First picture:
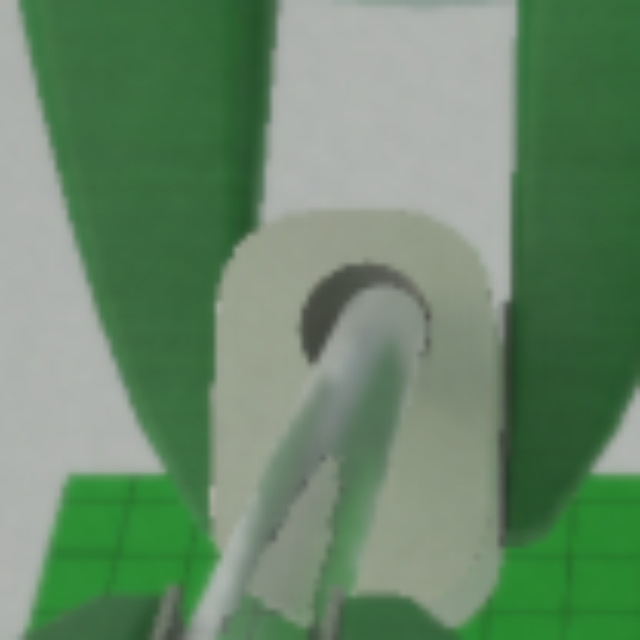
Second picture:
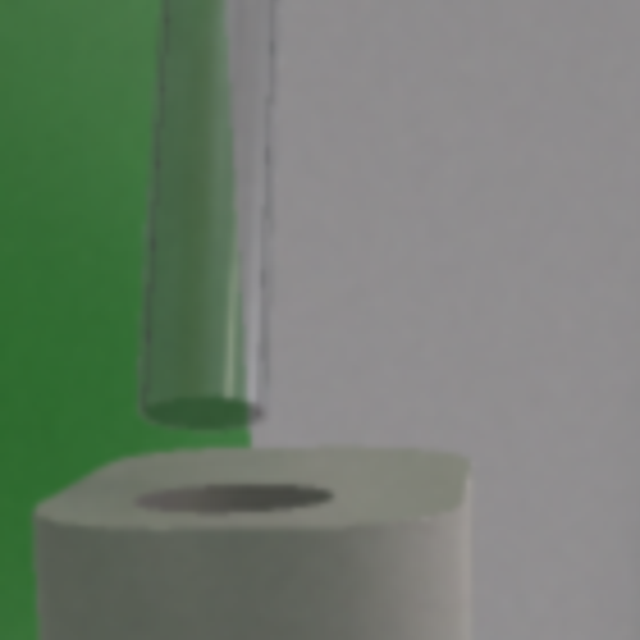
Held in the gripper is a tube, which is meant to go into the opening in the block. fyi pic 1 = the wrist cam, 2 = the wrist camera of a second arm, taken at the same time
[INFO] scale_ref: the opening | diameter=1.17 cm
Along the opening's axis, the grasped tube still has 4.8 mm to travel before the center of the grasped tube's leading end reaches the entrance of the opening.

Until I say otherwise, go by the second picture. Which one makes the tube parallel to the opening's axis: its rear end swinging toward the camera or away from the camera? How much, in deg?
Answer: Toward, 22 degrees
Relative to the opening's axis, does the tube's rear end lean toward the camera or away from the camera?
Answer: Away
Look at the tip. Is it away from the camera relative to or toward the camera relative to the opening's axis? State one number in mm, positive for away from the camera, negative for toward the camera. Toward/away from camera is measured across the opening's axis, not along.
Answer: 1
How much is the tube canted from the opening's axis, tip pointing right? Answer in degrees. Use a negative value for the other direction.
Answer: -3
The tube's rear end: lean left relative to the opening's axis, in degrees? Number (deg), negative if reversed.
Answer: -3
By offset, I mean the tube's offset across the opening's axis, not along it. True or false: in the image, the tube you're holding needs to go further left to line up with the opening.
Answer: False
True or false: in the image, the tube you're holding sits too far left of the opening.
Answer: True
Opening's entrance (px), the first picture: (365, 327)
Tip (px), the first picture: (382, 330)
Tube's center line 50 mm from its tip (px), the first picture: (328, 470)
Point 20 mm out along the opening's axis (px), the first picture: (343, 278)
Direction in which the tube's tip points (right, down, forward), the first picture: [-0.03, -0.25, 0.97]
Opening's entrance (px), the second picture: (233, 497)
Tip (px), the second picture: (202, 413)
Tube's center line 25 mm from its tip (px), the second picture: (219, 31)
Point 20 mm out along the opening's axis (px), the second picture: (228, 149)
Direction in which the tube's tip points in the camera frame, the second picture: [0.00, 0.99, -0.11]
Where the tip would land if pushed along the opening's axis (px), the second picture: (203, 495)
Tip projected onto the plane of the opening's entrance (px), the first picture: (387, 340)
